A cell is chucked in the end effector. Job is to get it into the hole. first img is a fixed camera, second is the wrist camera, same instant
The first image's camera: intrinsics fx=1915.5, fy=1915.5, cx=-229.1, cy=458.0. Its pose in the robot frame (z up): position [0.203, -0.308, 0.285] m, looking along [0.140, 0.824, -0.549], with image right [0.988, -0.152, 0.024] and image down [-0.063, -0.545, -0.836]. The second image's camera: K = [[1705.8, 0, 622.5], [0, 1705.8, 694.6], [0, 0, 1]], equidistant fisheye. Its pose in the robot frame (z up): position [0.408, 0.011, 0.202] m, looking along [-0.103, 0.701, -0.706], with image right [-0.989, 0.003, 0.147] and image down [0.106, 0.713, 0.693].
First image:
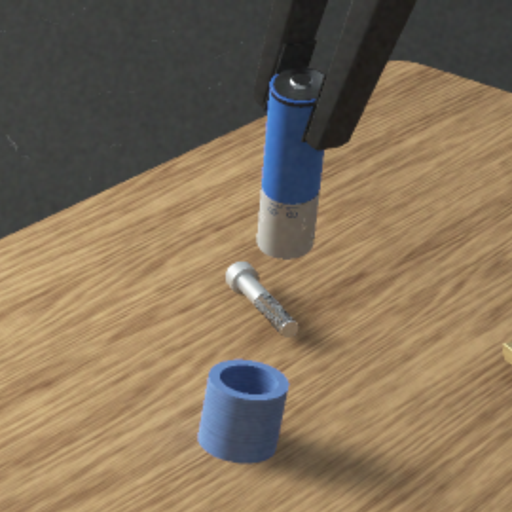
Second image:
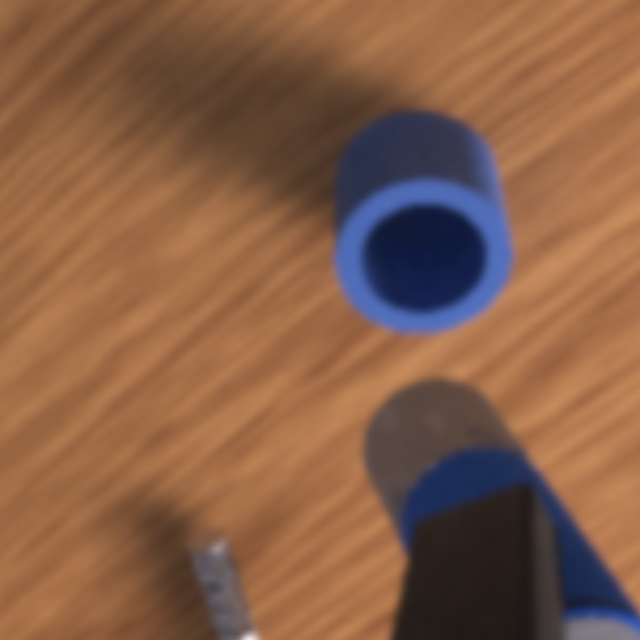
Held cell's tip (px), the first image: x=285, y=242
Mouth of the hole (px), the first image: x=248, y=379
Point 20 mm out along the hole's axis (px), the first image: x=260, y=315
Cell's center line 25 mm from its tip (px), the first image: x=292, y=166
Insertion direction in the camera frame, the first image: [-0.02, 0.84, 0.55]
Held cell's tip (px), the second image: x=432, y=443
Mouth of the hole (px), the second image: x=424, y=259
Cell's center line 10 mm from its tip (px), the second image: x=455, y=483
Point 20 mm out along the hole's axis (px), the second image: x=433, y=346
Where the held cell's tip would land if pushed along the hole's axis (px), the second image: x=411, y=235
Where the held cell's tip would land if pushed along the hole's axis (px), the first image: x=257, y=385
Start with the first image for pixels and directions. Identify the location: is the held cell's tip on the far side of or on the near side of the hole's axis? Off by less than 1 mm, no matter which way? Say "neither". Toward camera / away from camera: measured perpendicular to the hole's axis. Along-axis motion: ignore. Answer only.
Near side
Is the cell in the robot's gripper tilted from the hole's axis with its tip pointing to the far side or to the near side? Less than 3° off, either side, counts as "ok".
Far side
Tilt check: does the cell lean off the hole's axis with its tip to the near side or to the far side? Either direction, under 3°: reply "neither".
Far side
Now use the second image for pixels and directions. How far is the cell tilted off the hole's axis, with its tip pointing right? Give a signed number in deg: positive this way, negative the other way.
-10
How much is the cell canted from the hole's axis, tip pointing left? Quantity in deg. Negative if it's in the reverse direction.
+10
